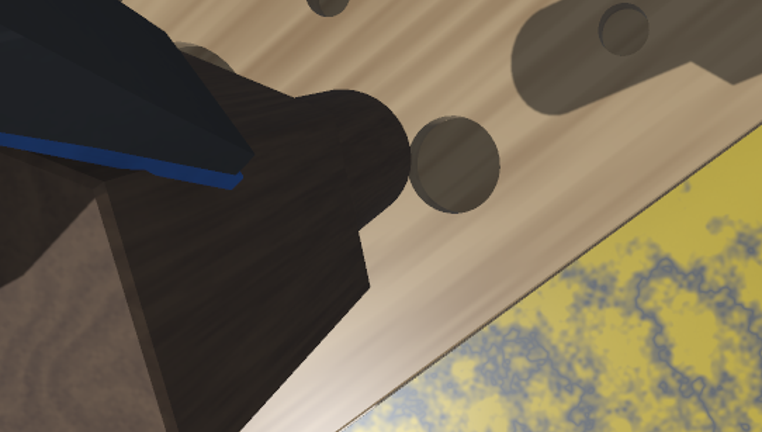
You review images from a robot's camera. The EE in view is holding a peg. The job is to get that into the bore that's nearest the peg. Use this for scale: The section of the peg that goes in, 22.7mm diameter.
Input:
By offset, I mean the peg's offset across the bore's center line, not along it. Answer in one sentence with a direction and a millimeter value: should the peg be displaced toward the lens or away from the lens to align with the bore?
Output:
It should be displaced 3 mm toward the lens.

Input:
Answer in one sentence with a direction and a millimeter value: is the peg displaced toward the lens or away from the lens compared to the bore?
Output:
It is displaced 3 mm away from the lens.

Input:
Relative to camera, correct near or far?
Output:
Near

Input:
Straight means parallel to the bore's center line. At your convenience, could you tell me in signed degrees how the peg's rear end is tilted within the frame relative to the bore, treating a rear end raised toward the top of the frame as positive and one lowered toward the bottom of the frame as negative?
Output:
-8°

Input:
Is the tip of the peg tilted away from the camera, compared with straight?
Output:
Yes

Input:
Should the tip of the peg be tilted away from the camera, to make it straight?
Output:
No

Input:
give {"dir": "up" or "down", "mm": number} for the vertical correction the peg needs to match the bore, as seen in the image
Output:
{"dir": "down", "mm": 1}

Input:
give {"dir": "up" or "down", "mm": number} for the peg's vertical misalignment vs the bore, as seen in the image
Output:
{"dir": "up", "mm": 1}
